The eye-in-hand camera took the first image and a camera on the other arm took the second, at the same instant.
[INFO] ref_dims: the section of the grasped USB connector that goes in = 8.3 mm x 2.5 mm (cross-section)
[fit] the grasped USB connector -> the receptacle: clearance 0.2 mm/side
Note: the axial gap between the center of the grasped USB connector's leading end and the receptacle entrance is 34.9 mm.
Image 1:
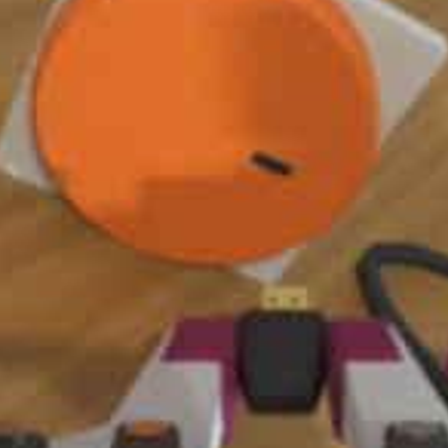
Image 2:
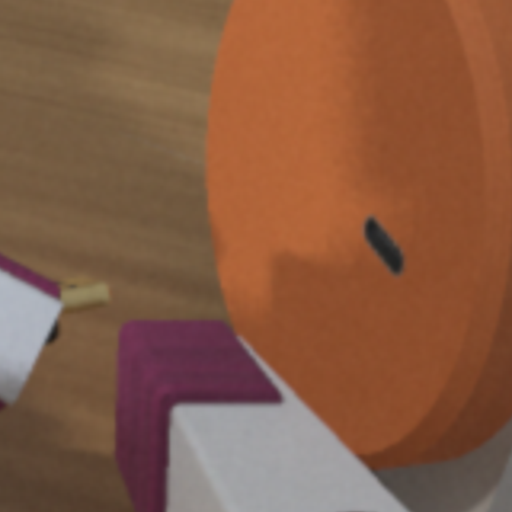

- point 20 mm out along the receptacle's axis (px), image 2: [218, 259]
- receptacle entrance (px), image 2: [383, 245]
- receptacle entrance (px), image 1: [272, 164]
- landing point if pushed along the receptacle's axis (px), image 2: [393, 264]
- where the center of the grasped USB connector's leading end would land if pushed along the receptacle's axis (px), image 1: [282, 172]
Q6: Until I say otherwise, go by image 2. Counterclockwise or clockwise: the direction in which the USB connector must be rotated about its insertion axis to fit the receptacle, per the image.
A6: clockwise
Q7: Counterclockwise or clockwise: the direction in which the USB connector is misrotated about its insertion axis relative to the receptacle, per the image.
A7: counterclockwise
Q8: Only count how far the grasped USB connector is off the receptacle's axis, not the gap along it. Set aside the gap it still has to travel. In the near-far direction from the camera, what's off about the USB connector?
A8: It's too near the camera.
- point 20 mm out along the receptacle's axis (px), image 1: [271, 227]
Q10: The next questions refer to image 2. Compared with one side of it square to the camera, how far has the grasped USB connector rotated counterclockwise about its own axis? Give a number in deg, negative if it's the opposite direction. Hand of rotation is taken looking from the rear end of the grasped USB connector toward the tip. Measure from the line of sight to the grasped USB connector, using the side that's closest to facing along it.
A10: -10.4
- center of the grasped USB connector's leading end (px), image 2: [96, 290]
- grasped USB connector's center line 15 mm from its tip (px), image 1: [282, 359]
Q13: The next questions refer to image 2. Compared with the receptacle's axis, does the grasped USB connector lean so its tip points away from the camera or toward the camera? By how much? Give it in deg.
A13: 1.1° toward
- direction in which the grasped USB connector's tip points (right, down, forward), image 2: [0.95, -0.20, 0.23]
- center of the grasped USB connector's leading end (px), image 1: [282, 290]
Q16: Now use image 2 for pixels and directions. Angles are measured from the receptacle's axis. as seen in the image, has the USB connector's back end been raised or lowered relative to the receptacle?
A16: it's been lowered.
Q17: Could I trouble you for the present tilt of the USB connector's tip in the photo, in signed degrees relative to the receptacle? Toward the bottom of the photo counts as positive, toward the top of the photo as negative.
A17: -6.3°
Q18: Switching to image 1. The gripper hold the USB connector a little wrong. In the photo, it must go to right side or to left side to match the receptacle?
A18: Left side
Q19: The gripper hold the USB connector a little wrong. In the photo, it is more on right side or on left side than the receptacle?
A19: Right side
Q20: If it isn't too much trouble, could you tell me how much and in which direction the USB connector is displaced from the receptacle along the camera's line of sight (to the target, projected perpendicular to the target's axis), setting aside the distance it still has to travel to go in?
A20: 2 mm away from the camera
